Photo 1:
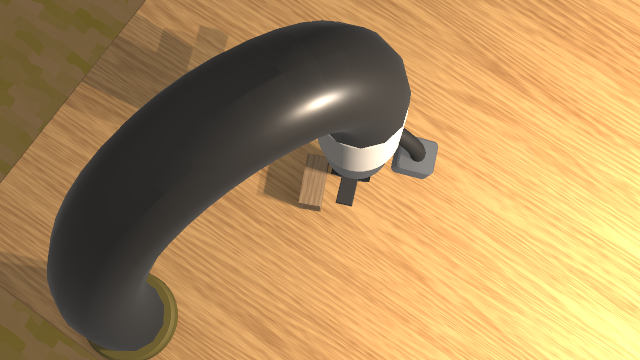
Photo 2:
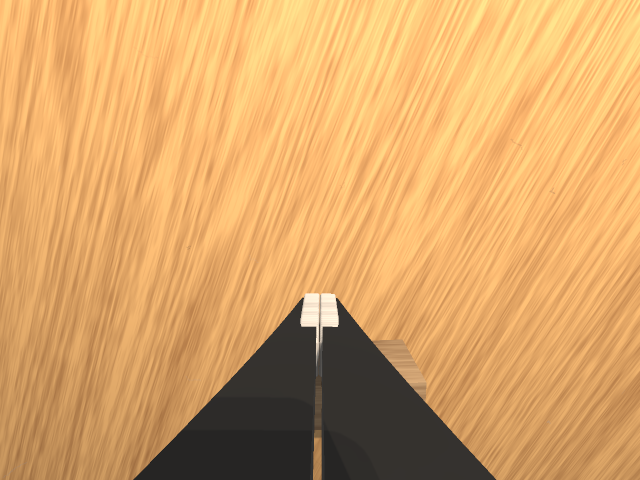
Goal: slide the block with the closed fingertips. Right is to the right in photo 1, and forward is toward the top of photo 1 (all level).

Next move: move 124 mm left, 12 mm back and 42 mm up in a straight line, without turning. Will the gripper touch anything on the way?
Yes
